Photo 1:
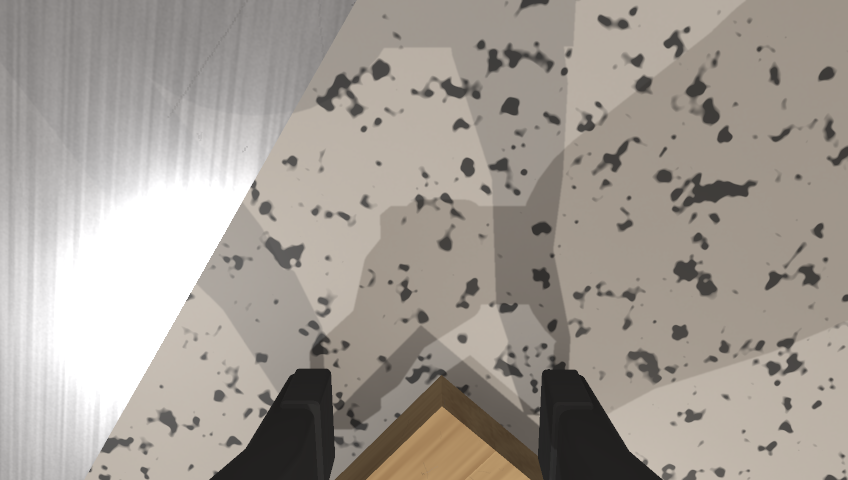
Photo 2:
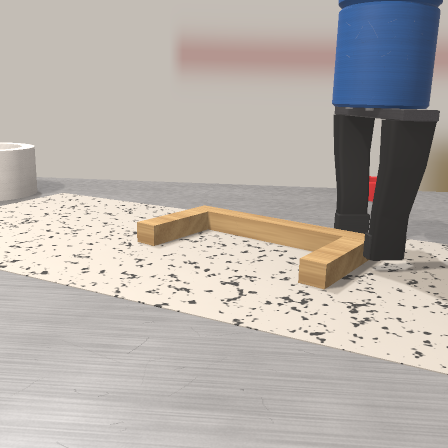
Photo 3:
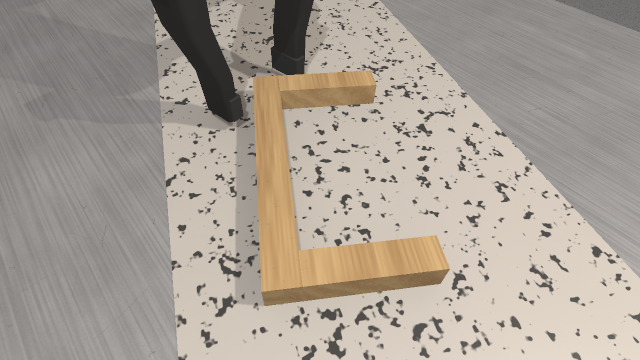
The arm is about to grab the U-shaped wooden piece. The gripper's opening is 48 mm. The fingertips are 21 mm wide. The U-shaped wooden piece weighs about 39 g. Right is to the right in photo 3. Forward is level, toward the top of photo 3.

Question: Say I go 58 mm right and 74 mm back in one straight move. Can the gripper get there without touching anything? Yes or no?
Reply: No
